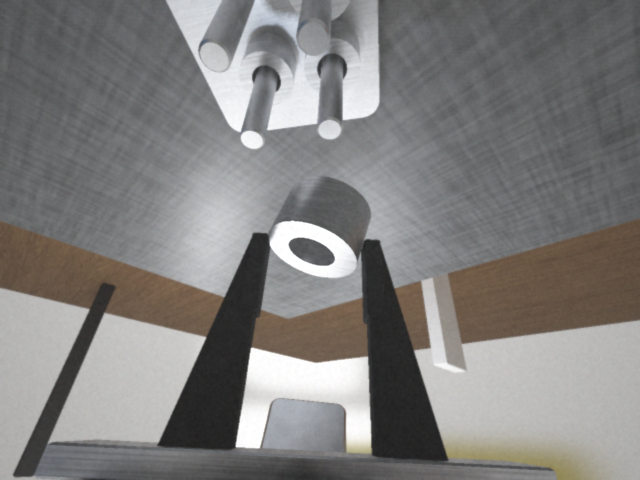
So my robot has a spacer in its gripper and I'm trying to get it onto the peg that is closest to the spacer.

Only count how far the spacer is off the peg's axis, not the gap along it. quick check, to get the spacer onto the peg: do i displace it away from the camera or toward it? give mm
away from the camera, 2 mm

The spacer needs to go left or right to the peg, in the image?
Left

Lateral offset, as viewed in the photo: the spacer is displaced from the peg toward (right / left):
Right

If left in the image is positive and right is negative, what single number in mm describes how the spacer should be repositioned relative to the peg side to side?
+1 mm

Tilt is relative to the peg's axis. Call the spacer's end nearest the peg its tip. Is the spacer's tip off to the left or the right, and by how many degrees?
The right, 15.9°
